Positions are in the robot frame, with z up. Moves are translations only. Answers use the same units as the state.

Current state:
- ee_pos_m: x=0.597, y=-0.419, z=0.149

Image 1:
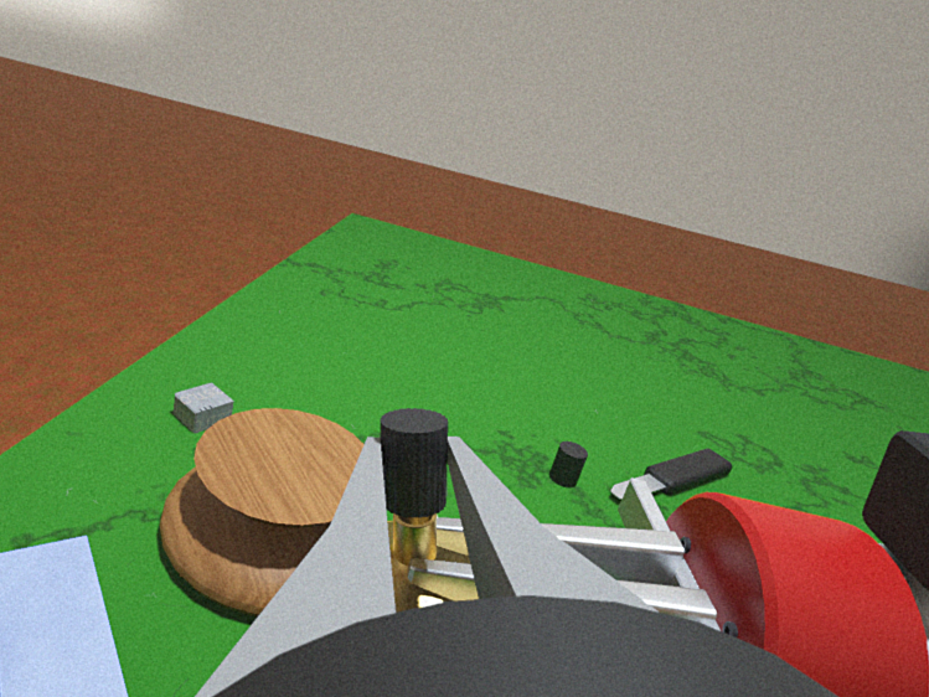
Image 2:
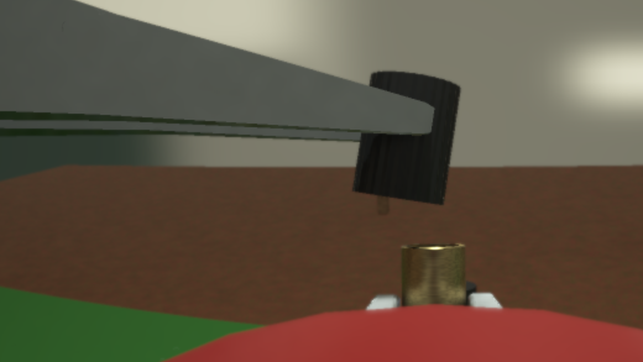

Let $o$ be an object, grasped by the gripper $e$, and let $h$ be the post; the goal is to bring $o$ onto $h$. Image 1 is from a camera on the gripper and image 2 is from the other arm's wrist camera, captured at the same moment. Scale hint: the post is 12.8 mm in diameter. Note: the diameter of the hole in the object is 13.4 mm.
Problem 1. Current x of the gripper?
0.597 m
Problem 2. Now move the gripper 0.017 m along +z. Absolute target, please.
x=0.597, y=-0.419, z=0.166
